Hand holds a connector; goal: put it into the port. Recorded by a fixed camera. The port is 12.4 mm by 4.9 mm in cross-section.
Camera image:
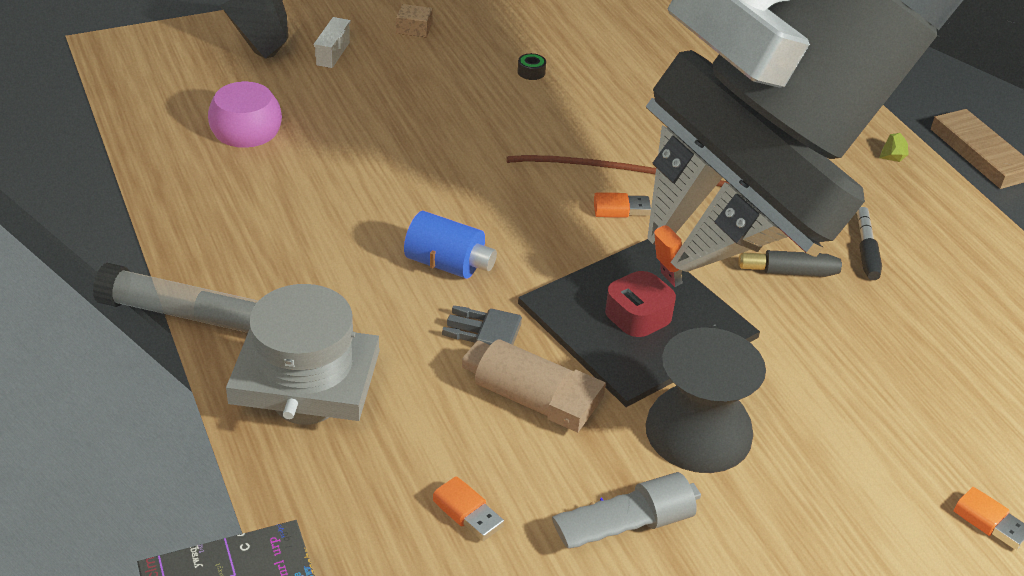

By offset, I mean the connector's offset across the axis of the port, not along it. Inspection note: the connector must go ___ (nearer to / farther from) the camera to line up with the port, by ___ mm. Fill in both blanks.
Nearer to, 12 mm
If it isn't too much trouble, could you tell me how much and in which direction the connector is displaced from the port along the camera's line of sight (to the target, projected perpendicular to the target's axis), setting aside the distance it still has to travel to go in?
12 mm away from the camera
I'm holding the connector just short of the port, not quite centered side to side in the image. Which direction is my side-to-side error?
Rightward.
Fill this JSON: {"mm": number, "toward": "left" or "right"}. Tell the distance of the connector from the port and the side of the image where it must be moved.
{"mm": 17, "toward": "left"}
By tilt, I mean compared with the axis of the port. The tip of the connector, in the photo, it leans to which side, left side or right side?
right
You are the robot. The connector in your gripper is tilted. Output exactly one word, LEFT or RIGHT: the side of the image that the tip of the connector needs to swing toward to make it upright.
LEFT
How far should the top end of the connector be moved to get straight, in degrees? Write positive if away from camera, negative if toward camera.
+9°
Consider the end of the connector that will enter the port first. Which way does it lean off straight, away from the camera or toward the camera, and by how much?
Away from the camera, 9°
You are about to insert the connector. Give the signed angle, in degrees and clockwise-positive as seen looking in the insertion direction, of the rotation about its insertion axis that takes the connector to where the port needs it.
-6°
